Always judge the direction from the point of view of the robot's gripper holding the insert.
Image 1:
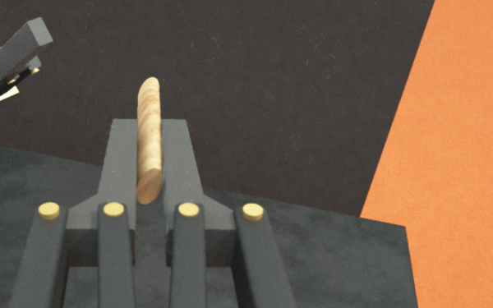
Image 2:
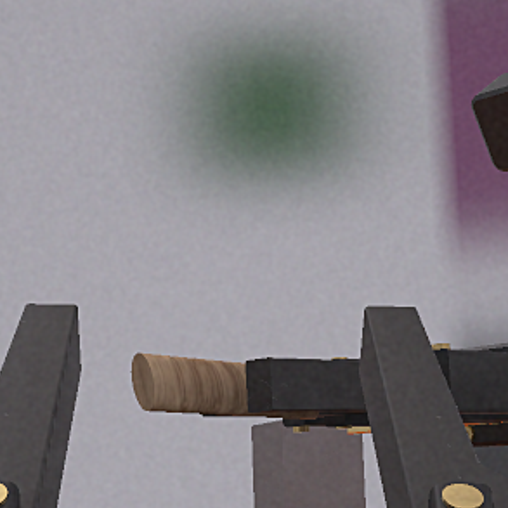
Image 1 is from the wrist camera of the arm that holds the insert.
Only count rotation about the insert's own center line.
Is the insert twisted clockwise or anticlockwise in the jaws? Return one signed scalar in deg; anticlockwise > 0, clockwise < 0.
-16.7
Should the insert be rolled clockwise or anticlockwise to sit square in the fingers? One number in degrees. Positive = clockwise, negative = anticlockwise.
-16.7
